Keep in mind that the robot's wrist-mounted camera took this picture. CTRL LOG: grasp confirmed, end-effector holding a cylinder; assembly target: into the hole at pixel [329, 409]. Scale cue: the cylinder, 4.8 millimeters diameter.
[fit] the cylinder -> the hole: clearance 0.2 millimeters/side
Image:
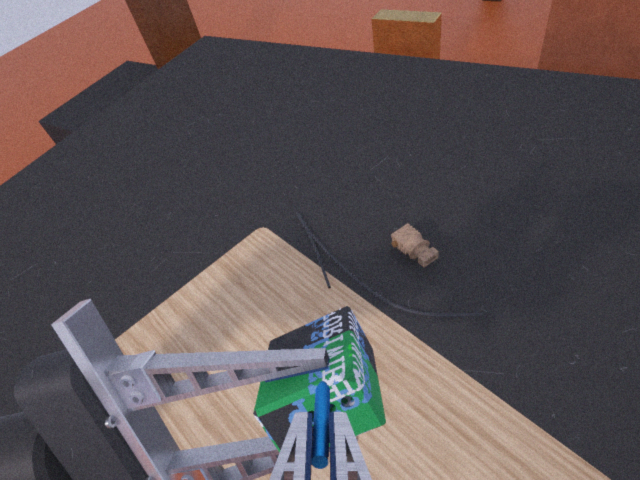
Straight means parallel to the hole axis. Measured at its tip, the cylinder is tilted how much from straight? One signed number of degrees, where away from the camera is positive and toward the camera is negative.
-2°
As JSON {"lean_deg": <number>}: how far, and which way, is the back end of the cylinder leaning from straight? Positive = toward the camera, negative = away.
{"lean_deg": -2}
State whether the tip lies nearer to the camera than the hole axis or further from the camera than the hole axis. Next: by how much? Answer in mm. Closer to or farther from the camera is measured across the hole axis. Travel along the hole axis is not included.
Nearer, 14.5 mm
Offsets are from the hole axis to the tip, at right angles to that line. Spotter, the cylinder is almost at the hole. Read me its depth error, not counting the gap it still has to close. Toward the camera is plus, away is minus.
+14.5 mm
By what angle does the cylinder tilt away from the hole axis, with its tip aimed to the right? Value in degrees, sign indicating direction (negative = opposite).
1
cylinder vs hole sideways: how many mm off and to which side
2.3 mm, left
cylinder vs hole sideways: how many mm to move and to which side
2.3 mm, right
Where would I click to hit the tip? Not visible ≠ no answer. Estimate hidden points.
[323, 384]
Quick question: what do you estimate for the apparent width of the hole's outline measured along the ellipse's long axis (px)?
14 px
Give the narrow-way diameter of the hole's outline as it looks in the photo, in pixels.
12 px
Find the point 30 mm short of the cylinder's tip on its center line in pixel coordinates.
[319, 458]
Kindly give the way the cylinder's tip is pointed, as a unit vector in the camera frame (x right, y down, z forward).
[0.04, -0.35, 0.94]
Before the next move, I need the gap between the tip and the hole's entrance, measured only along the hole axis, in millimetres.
5.1 mm
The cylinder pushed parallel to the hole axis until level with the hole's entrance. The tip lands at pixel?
[323, 374]
